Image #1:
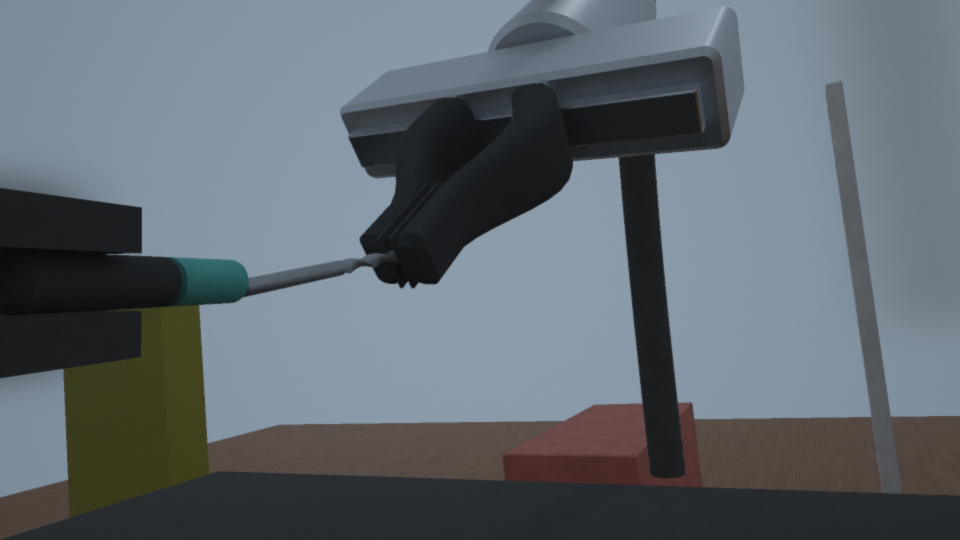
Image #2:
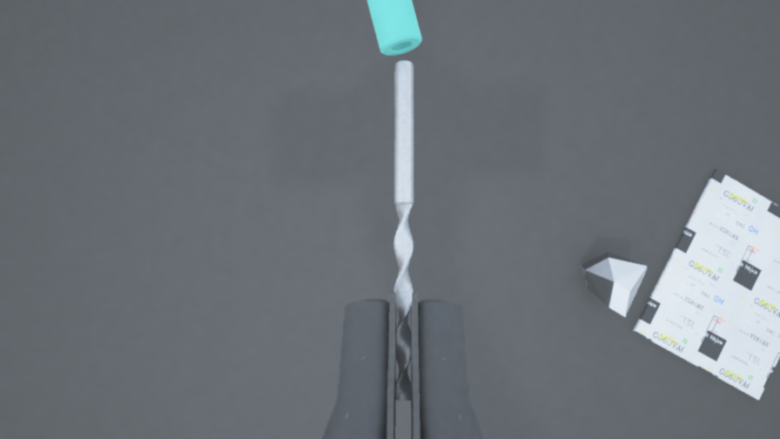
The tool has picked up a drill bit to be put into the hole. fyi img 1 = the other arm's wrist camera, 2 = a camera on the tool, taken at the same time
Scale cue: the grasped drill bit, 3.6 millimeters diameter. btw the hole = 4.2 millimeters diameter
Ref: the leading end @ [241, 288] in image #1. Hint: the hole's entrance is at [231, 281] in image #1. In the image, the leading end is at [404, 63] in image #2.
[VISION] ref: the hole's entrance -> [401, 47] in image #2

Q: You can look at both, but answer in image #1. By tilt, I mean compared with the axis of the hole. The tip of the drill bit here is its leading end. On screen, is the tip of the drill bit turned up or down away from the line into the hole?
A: down

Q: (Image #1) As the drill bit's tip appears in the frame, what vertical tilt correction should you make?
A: Tip tilted up

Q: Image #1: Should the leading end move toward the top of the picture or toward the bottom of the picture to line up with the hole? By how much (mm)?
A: Up, 1.4 mm

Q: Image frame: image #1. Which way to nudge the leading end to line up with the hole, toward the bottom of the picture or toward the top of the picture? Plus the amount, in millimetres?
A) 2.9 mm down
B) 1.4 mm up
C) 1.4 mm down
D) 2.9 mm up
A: B

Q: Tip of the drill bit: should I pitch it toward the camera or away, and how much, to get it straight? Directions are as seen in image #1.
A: Toward, 15.2°

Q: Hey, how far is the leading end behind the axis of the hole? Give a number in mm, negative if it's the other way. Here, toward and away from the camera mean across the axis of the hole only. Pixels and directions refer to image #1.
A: -0.2
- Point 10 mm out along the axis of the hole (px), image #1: [262, 281]
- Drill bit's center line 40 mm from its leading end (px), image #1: [372, 261]
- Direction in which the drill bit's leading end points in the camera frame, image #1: [-0.51, 0.14, -0.85]
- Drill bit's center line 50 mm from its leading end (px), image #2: [403, 321]
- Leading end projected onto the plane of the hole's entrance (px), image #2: [400, 49]
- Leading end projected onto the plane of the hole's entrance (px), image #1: [232, 288]

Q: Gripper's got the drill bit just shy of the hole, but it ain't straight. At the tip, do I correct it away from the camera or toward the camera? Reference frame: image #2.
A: Toward

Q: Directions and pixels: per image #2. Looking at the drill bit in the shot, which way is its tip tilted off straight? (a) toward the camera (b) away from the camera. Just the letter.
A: b

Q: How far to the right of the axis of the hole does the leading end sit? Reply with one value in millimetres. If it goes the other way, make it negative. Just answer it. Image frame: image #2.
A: -0.4
